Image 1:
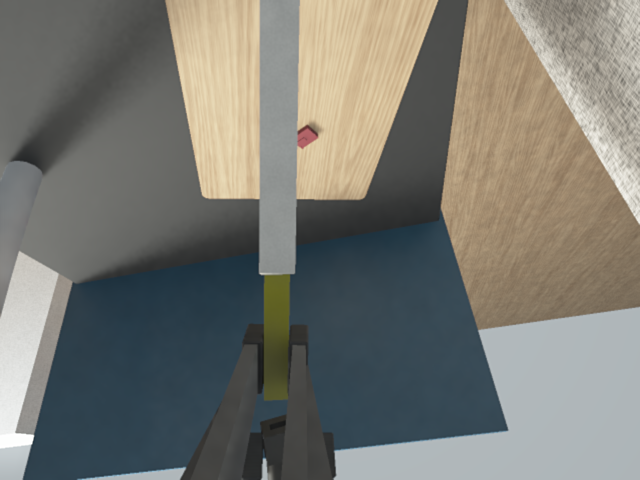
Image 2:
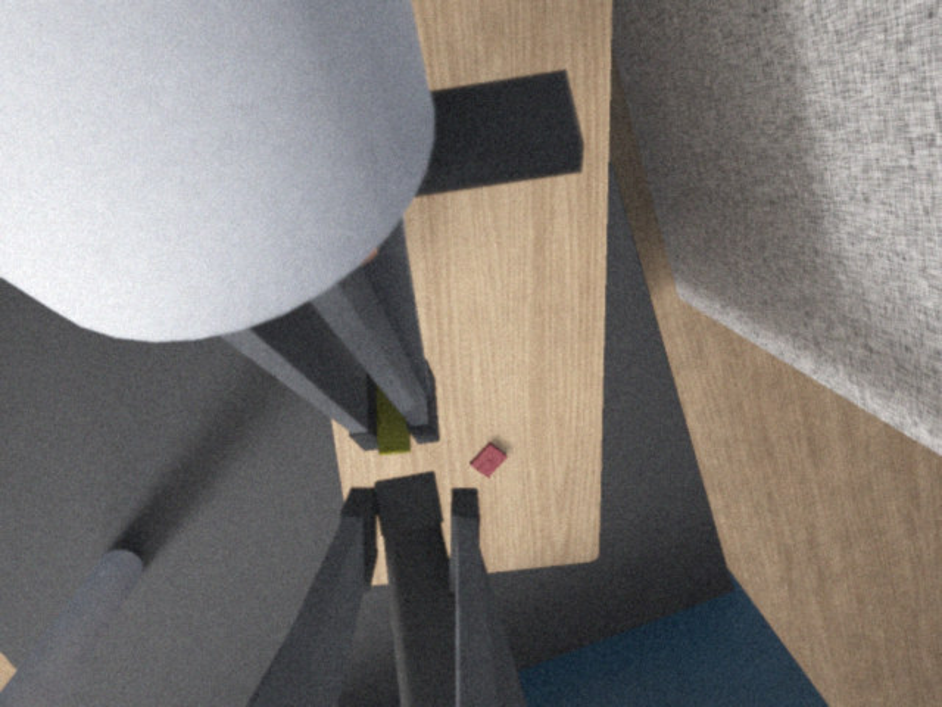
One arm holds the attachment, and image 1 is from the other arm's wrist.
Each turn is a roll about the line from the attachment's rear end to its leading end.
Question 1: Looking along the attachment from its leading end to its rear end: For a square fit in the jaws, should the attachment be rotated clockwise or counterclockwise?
clockwise
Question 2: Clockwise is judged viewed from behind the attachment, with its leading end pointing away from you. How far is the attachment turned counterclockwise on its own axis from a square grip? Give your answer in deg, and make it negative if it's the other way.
-9
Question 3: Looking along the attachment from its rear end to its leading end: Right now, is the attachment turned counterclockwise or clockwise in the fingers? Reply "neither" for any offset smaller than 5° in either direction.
clockwise
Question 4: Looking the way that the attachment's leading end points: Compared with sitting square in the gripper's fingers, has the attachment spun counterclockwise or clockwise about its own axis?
clockwise
